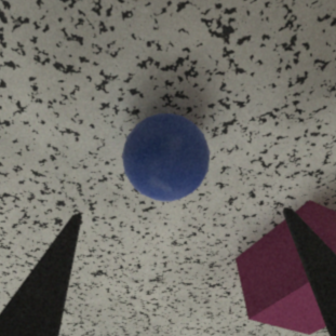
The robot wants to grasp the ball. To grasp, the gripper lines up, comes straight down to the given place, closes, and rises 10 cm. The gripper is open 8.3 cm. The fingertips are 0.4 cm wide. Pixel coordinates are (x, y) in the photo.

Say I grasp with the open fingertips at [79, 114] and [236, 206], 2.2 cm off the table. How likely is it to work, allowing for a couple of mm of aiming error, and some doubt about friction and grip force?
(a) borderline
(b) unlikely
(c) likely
c
